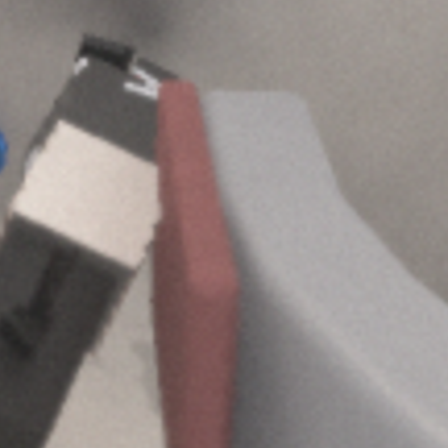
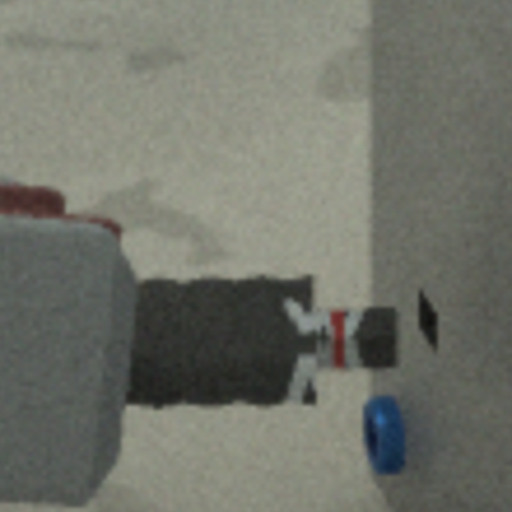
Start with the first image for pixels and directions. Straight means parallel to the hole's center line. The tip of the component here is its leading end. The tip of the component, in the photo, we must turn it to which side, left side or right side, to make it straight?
left
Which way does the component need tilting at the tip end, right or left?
Left
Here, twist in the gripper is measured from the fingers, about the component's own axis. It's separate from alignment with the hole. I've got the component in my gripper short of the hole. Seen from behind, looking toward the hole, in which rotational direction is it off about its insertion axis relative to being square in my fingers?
Clockwise
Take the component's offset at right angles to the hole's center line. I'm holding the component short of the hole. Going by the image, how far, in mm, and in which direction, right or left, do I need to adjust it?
4 mm, left
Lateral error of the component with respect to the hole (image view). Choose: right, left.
Right
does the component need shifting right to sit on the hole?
no
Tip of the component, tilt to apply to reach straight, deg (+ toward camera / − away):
5°
